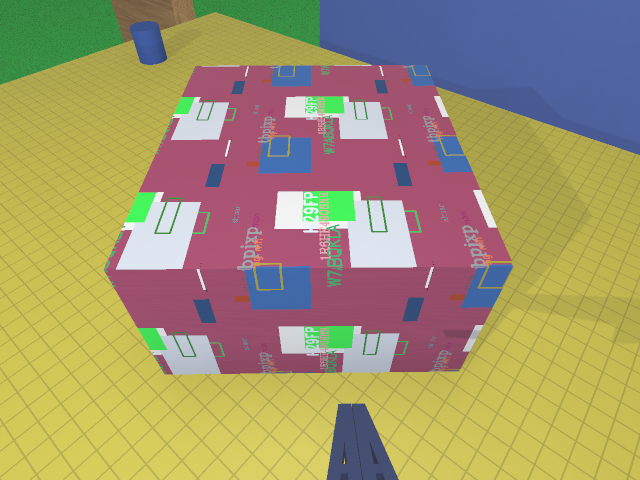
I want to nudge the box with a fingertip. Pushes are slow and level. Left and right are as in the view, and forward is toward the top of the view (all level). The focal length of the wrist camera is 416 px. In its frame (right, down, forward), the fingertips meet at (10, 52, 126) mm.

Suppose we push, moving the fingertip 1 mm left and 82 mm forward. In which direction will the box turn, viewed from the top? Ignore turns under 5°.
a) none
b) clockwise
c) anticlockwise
a

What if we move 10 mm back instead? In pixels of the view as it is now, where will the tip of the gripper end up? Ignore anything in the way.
(353, 444)

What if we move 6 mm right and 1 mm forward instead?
(371, 408)

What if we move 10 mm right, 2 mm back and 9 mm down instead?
(380, 429)

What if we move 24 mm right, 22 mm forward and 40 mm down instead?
(402, 395)

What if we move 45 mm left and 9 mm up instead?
(198, 397)

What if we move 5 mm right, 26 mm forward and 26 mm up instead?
(367, 289)
